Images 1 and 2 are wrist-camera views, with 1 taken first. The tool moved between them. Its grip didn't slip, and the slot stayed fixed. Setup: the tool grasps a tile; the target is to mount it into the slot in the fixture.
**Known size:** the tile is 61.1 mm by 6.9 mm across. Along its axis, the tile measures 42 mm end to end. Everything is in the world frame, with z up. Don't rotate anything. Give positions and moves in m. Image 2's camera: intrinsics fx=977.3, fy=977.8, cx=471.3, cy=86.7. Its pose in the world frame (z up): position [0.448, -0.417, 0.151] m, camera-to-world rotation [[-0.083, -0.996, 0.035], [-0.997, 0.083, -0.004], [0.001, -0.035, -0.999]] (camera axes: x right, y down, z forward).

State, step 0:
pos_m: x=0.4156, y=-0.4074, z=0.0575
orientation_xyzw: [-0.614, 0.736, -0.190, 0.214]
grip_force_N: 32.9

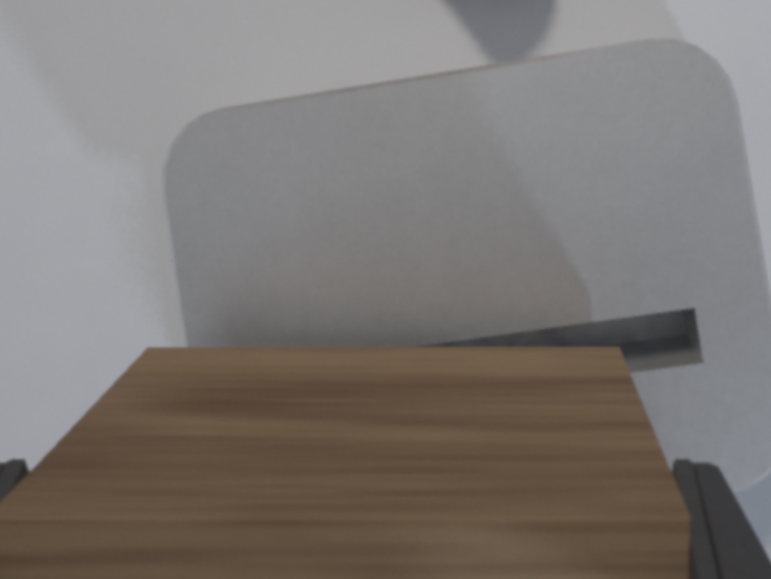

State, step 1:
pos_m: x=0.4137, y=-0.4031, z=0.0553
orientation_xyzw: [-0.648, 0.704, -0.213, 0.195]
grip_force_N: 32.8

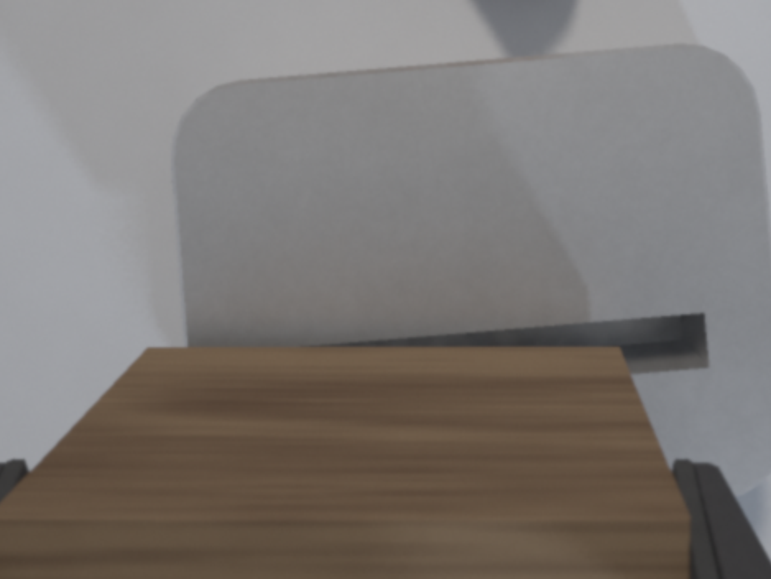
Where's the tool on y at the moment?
-0.4031
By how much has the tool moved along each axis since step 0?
x=-0.0019, y=0.0043, z=-0.0022
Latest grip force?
32.8 N
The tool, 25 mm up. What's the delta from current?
x=0.0000, y=0.0000, z=0.0250
